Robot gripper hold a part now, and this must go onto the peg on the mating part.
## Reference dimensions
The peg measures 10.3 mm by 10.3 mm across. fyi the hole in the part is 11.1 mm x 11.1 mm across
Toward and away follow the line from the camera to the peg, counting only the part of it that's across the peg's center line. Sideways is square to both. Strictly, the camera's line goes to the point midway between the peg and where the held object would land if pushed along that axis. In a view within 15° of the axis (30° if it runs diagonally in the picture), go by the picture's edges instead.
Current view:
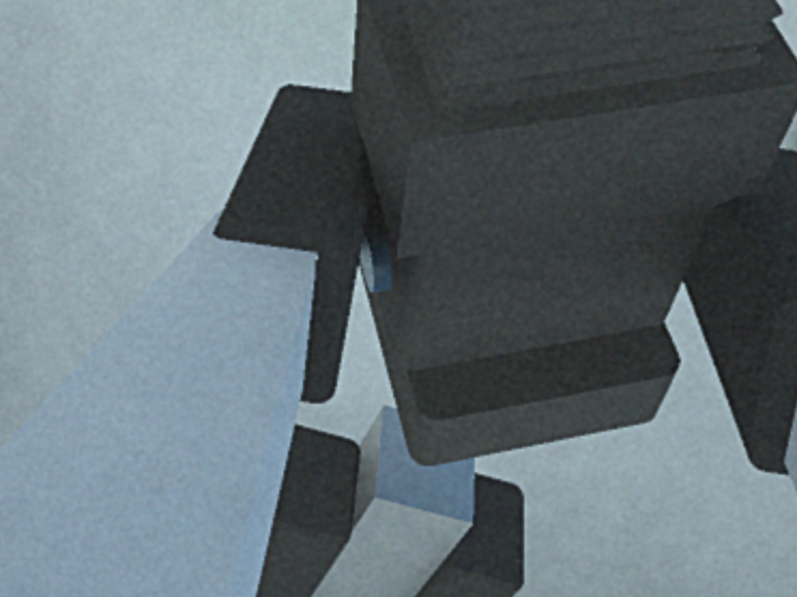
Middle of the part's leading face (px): [499, 328]
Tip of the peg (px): [427, 462]
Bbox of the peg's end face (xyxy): [375, 404, 475, 523]
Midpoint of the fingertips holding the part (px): [527, 181]
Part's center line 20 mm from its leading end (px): [533, 198]
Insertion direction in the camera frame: [-0.28, 0.72, 0.63]
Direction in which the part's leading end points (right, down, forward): [-0.03, 0.71, 0.71]
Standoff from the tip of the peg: 25.3 mm
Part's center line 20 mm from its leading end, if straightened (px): [593, 190]
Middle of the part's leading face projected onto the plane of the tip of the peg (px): [408, 463]

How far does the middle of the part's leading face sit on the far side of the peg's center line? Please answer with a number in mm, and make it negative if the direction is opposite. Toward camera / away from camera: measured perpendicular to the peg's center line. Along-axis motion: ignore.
-1.4

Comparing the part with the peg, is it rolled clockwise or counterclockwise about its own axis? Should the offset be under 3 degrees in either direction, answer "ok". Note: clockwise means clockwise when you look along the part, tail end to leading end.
Counterclockwise

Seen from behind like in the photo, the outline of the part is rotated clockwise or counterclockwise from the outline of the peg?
counterclockwise

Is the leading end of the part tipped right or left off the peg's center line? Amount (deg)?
Right, 10 degrees

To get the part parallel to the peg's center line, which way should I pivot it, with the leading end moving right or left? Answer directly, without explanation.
Left

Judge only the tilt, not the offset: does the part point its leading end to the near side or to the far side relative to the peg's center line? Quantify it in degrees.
Far side, 12 degrees

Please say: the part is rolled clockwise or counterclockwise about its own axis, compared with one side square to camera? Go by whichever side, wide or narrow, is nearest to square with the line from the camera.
Counterclockwise

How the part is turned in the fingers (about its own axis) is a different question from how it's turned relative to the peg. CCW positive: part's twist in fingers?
+20°

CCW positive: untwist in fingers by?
-20°
